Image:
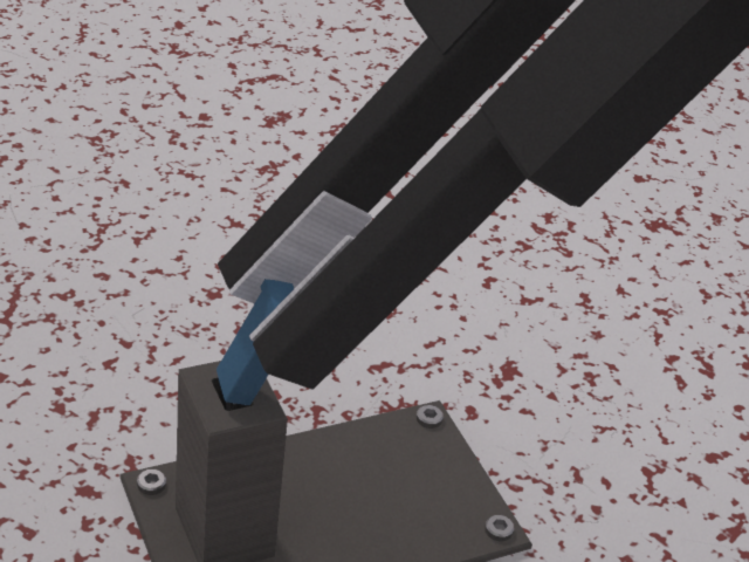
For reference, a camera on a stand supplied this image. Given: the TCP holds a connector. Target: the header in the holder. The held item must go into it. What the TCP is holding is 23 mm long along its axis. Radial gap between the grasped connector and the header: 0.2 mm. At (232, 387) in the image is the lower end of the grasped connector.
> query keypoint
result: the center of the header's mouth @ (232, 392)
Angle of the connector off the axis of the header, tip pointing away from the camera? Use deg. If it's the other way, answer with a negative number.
-3
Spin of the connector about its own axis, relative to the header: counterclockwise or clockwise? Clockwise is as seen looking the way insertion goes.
clockwise
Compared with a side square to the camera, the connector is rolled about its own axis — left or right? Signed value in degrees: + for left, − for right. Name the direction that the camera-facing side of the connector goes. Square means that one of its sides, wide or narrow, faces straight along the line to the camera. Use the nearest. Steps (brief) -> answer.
Across its tip, its midline runs from (219, 385) to (245, 389)
Square to the camera, that would run from (220, 380) to (245, 395)
So it's rolled about 33° right
Final answer: -33
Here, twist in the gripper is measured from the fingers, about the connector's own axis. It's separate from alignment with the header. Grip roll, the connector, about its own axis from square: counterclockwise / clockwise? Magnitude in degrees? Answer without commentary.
clockwise, 7°
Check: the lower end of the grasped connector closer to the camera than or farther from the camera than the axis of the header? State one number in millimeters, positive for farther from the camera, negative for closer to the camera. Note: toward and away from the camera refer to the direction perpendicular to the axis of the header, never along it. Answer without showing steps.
0.0
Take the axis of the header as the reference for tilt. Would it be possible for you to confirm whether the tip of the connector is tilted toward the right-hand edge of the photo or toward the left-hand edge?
It is tilted toward the left-hand edge.
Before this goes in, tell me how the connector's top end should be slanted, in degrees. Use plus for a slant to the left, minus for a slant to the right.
+22°
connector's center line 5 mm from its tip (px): (243, 369)
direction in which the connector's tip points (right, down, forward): [-0.46, 0.73, 0.51]
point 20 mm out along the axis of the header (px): (236, 312)
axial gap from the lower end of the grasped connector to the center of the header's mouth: 1.2 mm
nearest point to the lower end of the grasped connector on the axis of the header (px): (232, 387)
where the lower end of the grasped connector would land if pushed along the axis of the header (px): (232, 392)
